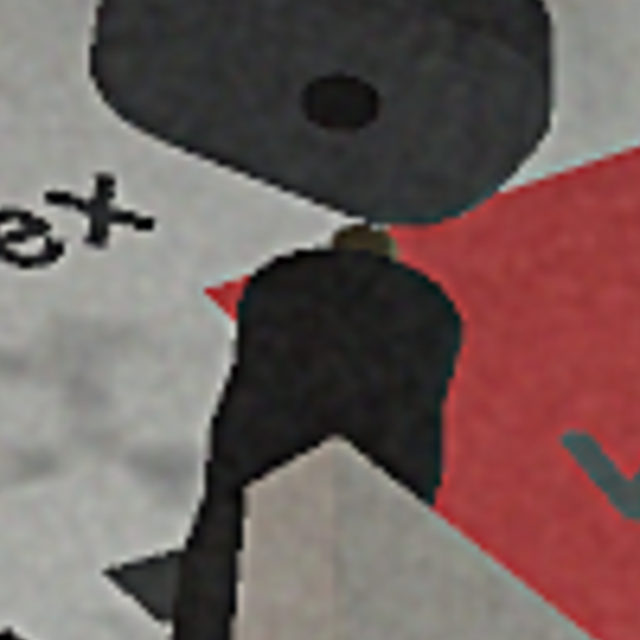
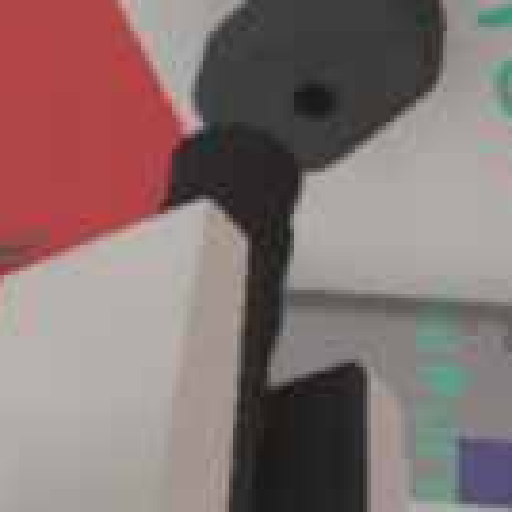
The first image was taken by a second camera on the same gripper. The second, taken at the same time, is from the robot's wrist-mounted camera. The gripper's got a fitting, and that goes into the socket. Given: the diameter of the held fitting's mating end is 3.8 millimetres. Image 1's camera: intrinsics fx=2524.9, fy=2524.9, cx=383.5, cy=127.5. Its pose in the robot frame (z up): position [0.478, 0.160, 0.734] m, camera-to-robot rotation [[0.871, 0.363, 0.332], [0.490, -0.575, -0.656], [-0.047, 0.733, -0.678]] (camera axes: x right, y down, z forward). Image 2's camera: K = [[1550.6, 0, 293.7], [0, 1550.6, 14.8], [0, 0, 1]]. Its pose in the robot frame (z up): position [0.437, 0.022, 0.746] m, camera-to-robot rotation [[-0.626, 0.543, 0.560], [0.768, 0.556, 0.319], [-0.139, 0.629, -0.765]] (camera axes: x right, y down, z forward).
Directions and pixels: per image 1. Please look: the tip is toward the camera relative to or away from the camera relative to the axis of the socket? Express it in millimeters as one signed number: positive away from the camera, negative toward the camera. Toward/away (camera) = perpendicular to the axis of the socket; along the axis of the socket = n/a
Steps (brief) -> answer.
Image 1: tip at [364, 247], socket at [339, 103]
Image 2: tip at [243, 139], socket at [315, 102]
Let g be the gap along the axis, d the offset away from image 1's camera, and s the offset to the right in image 1
s ≈ 1.9 mm
In image 1 it looks 7.4 mm out along the axis: 0.73 g + 0.68 d - 0.01 s = 7.4
In image 2 it looks -5.6 mm across the axis (right is positive): -0.99 d - 0.1 s = -5.6
Solving: g = 5.1 mm, d = 5.5 mm
Final answer: 5.5

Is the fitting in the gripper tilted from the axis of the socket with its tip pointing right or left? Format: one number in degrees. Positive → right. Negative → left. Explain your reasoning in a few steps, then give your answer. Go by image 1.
Tip at [364, 247]
10 mm back along its center line: [336, 396]
If it were straight, that would be at [354, 400]
The difference has a component of 18.0 px left
At about 20.02 px/mm, that's 18.0 / 20.02 = 0.9 mm
Its tail end leans asin(0.9 / 10) = 5° that way, so its tip points right
Final answer: 5
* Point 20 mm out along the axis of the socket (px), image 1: [314, 412]
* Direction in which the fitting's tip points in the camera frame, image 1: [0.14, -0.71, 0.69]
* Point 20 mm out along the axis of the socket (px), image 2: [283, 269]
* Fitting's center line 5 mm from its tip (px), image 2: [235, 175]
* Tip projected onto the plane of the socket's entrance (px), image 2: [252, 100]
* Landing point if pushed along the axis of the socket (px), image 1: [369, 175]
